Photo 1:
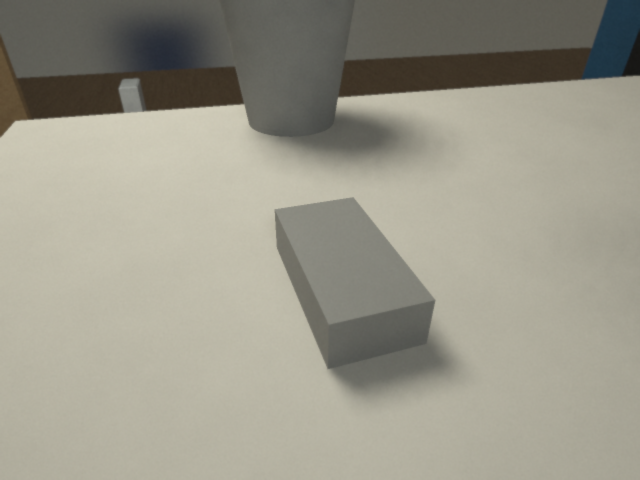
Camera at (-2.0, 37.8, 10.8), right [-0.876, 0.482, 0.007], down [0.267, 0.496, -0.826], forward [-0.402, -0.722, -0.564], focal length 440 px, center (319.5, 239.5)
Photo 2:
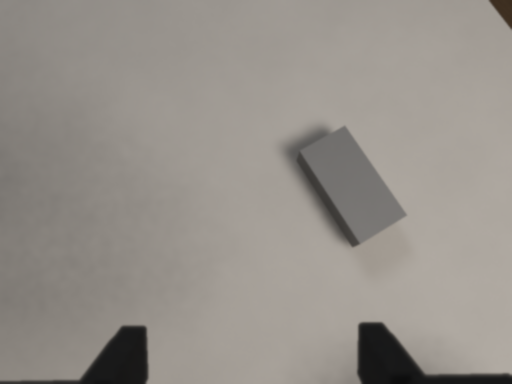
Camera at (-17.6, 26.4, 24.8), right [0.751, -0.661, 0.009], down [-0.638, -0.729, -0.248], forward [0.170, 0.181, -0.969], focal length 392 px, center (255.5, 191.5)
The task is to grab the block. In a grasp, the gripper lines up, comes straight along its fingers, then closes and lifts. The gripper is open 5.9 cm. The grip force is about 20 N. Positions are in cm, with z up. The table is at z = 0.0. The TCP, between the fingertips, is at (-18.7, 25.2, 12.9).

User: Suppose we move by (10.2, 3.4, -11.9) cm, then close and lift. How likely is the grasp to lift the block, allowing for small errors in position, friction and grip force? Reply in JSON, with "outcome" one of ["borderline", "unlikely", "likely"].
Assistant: {"outcome": "likely"}
